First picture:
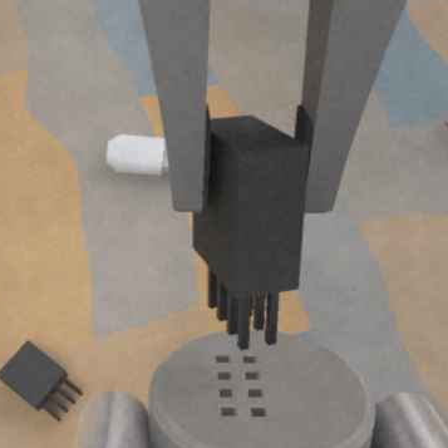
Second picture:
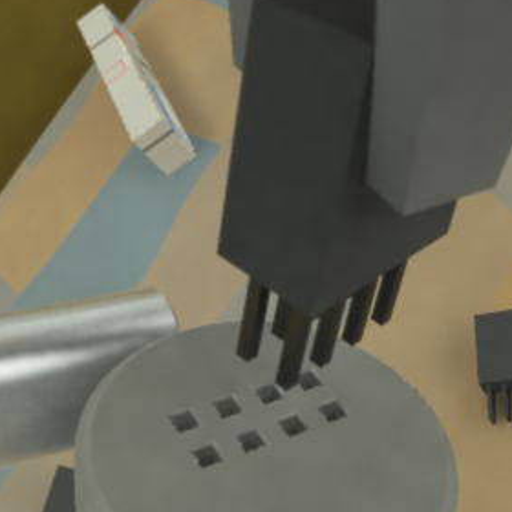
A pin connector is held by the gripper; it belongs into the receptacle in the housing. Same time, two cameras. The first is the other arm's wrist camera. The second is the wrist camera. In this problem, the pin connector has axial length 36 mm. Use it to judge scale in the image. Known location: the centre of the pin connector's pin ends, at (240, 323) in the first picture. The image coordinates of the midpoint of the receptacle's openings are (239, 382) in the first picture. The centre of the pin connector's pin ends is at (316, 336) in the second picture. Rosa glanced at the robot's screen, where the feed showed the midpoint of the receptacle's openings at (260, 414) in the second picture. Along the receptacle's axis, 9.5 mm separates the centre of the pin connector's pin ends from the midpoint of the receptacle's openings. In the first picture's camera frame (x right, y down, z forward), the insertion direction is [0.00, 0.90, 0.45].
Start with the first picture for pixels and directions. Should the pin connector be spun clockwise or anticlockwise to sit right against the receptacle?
clockwise

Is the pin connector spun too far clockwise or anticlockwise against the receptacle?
anticlockwise

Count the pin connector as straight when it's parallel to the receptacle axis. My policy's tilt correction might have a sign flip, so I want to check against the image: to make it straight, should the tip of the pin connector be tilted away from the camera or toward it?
The tip should be tilted away from the camera.

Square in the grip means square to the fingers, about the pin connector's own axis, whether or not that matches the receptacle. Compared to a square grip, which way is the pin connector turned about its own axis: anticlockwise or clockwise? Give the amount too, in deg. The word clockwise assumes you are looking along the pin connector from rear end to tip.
17° anticlockwise

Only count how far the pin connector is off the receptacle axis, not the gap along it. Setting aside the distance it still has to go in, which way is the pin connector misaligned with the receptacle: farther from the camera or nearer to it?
Farther

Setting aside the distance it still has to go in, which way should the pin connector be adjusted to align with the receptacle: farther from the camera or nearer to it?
Nearer

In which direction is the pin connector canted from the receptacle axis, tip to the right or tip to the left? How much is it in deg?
1° right
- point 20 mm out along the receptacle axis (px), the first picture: (245, 287)
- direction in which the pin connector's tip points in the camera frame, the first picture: [0.01, 0.91, 0.41]
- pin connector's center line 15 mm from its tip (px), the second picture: (346, 211)
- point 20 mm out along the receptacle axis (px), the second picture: (288, 265)
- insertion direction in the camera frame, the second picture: [-0.08, 0.76, 0.64]
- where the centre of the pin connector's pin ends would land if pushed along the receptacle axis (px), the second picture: (301, 401)
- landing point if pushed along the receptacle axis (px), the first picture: (237, 366)

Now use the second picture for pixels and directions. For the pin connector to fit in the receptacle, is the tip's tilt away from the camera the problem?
No

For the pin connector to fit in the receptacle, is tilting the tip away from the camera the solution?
Yes
